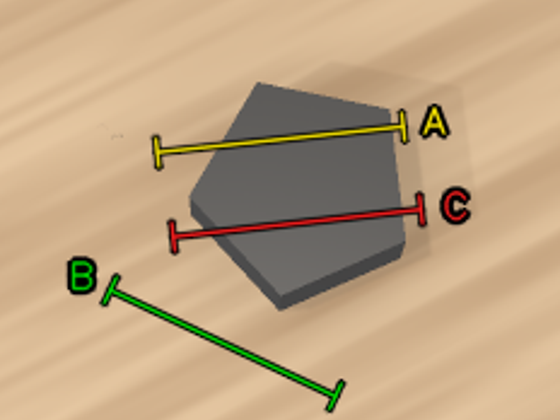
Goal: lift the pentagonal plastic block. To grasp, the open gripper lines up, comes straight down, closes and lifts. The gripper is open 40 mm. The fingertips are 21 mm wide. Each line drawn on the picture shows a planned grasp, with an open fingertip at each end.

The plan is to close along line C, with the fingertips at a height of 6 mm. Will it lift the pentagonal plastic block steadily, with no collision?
Yes.
